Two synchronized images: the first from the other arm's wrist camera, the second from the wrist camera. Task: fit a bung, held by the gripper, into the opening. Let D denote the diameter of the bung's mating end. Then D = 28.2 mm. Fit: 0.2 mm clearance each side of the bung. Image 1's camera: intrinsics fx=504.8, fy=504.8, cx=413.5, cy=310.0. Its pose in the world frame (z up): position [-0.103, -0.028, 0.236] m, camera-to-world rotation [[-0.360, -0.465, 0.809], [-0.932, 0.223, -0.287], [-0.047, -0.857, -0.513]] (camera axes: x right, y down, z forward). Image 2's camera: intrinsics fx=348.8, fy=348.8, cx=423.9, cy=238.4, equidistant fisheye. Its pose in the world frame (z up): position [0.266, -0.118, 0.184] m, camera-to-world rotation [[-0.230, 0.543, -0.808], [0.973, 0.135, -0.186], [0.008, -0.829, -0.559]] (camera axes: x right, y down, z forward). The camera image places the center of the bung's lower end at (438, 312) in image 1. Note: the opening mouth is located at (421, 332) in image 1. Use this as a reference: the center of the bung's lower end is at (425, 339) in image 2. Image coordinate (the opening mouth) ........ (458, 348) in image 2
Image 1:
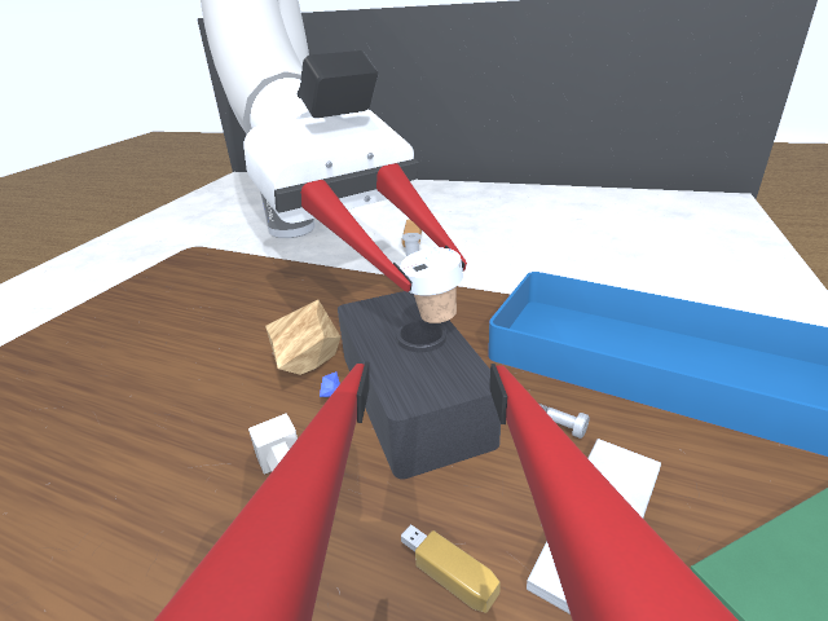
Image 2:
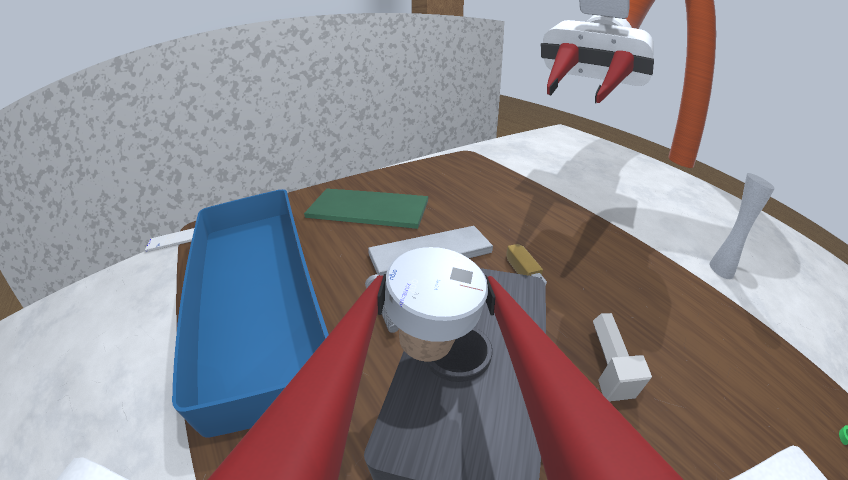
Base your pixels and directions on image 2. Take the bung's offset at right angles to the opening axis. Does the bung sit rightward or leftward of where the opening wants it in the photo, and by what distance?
Leftward, 15 mm
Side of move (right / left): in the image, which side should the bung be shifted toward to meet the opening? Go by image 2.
Right
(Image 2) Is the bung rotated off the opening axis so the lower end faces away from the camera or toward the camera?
Away
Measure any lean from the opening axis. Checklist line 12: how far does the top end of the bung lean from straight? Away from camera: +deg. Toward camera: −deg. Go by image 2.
-3.1°
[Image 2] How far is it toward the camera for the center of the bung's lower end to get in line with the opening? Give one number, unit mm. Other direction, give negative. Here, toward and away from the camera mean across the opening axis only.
-3
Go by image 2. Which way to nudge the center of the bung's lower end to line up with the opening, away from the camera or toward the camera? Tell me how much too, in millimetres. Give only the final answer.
Away, 3 mm
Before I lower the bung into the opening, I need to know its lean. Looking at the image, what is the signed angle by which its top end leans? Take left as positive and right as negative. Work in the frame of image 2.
-6.4°
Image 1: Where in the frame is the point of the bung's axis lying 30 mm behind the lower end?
(431, 273)
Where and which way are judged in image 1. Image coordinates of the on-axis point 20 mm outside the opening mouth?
(420, 306)
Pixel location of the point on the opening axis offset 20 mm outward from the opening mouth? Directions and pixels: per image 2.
(461, 320)
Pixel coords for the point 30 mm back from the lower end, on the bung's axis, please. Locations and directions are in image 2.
(434, 295)
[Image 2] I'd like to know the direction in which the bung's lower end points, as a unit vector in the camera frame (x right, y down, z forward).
[-0.11, 0.79, 0.61]
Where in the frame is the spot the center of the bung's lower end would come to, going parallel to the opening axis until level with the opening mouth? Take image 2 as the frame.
(425, 350)
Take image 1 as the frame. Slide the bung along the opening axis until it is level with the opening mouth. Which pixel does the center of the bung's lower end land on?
(438, 323)
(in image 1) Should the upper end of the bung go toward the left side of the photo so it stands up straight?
No
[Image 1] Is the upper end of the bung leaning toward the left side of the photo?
Yes
